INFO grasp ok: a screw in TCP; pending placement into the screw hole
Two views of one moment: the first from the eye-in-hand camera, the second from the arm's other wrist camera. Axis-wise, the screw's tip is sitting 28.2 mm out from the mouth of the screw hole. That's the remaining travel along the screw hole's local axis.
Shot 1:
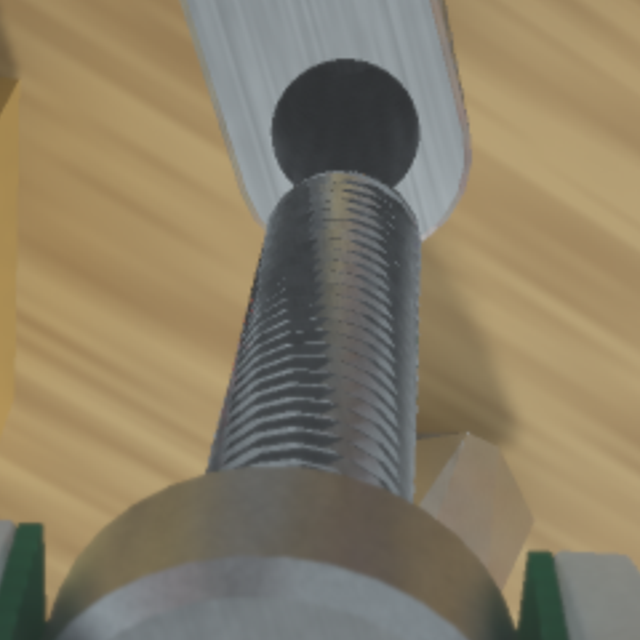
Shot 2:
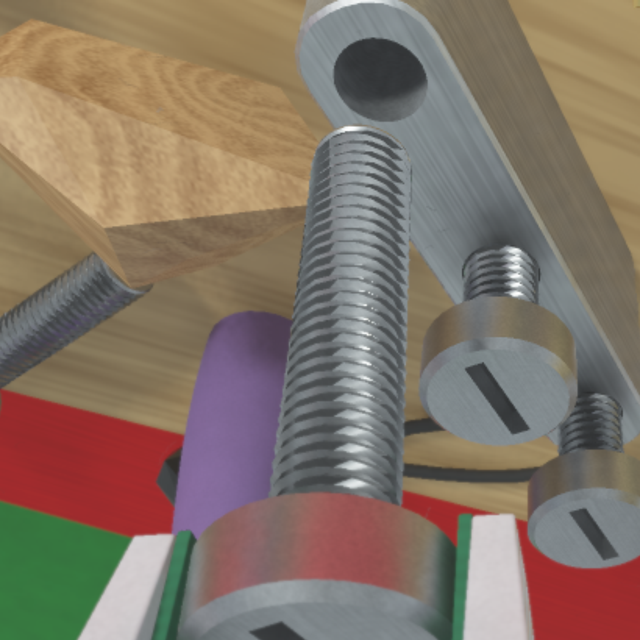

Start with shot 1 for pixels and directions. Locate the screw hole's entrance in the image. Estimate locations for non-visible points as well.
(345, 134)

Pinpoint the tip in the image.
(343, 245)

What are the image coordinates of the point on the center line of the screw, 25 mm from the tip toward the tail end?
(329, 345)

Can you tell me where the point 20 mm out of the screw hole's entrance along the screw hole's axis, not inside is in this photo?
(345, 193)

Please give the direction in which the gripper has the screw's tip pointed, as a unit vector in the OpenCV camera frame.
[0.06, -0.53, 0.84]

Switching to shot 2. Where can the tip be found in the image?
(363, 164)

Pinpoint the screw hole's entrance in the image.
(380, 81)

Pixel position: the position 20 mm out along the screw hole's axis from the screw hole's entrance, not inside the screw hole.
(370, 147)

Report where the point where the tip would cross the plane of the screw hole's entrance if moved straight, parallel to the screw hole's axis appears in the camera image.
(378, 68)

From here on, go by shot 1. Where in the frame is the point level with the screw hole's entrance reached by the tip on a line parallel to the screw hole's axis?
(343, 156)

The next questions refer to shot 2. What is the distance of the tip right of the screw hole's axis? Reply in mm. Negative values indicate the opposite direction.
-0.8

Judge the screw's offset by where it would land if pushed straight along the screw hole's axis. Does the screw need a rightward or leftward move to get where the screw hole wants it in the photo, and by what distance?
Rightward, 0.8 mm

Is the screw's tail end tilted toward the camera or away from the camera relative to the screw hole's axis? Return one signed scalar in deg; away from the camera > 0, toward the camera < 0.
-1

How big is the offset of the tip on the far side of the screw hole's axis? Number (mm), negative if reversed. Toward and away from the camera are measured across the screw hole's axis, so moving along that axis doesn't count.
-2.4

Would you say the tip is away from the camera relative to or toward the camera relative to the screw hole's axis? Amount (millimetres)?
2.4 mm toward

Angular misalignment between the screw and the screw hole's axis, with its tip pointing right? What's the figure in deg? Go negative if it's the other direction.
-3

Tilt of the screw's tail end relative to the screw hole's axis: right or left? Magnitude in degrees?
3 deg right

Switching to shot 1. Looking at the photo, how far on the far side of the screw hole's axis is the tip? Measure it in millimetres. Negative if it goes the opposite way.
2.5

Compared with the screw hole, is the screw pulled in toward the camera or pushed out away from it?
Pushed out

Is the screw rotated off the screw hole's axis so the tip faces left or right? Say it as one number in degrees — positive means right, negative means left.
3

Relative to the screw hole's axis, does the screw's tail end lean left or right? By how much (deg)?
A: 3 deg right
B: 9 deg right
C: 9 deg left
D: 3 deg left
D

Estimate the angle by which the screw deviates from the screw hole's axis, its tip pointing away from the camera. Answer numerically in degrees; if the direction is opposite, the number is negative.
0
